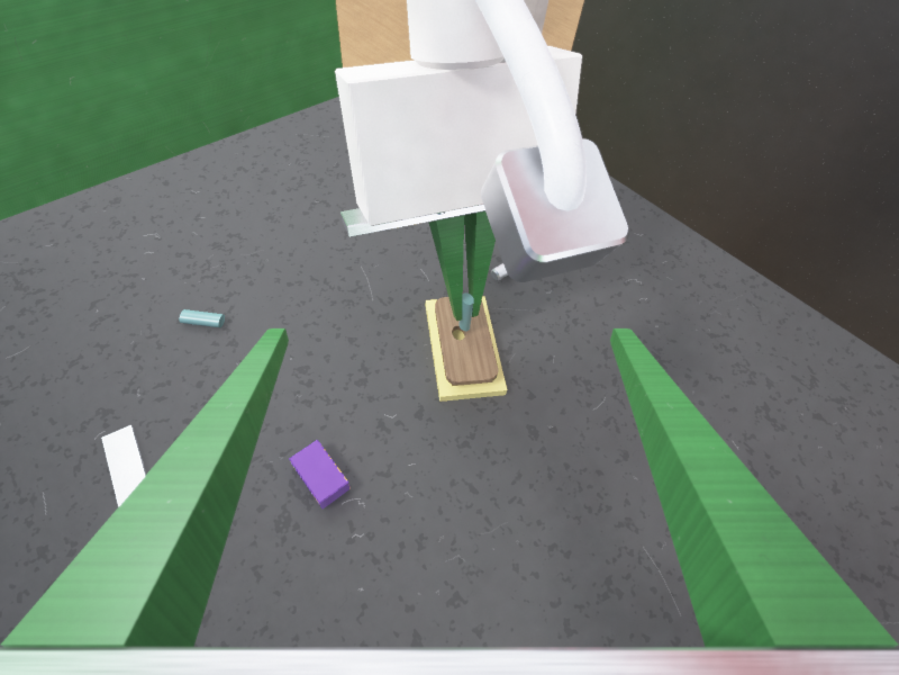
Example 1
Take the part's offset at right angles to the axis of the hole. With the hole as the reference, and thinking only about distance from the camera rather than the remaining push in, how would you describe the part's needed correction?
Closer to the camera

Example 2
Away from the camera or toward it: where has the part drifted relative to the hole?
Away from it

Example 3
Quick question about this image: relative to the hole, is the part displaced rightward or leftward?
It's displaced rightward.

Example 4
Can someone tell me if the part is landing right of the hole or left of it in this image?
It's landing right of it.

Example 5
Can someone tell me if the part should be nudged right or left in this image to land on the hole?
It should be nudged left.

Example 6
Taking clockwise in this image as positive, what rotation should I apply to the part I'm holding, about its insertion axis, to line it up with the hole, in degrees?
+12°

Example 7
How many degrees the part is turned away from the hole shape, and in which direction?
12° counterclockwise

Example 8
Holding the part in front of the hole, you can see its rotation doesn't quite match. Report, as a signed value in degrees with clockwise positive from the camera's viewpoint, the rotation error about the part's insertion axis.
-12 degrees
